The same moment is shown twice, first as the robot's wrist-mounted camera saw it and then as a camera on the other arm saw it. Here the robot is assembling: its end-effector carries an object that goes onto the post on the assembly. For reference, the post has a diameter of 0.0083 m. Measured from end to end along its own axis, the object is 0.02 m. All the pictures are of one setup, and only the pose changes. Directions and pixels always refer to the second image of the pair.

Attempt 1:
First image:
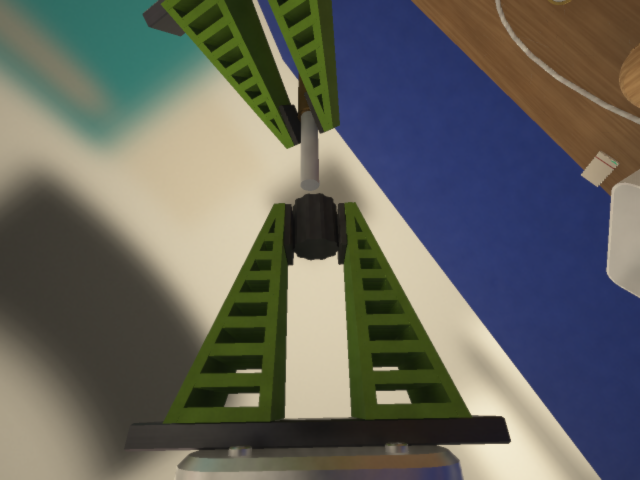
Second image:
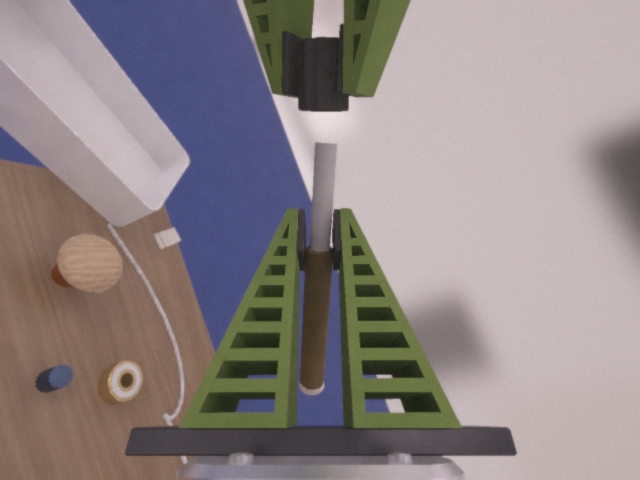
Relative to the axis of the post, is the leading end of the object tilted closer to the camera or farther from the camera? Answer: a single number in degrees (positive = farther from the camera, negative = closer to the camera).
2.4
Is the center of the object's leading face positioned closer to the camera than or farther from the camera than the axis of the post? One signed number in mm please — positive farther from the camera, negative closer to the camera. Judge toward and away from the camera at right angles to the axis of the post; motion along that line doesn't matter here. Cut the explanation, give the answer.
1
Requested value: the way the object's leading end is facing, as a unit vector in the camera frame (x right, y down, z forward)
[-0.01, 0.94, 0.35]

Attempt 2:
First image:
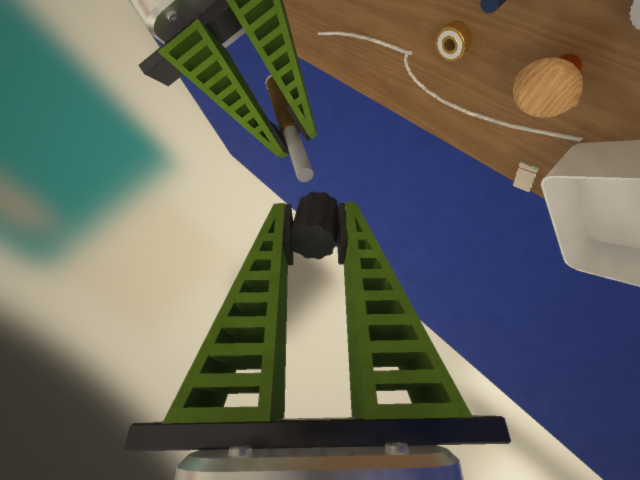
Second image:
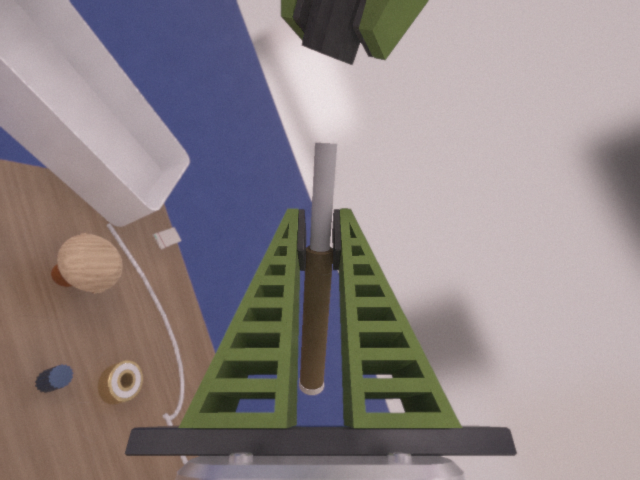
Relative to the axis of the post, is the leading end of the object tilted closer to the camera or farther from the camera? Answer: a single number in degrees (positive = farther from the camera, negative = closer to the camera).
14.5
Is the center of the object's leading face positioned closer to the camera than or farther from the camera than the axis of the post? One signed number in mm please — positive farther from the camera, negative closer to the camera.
-2
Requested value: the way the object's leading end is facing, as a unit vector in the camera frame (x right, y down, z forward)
[-0.31, 0.80, 0.52]

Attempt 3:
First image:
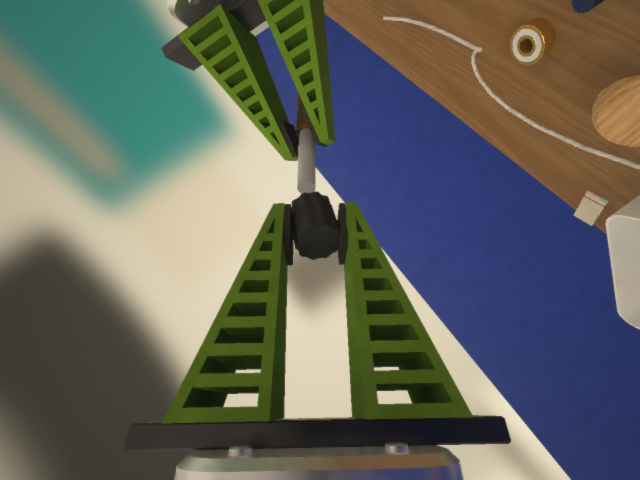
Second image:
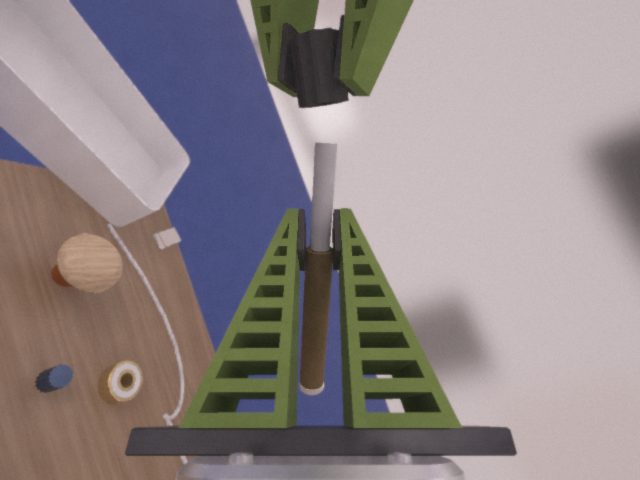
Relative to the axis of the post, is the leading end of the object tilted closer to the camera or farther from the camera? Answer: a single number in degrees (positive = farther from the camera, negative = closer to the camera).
2.2
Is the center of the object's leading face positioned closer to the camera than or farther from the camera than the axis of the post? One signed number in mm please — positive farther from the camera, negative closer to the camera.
1
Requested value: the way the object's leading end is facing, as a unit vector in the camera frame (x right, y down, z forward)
[0.14, 0.93, 0.34]
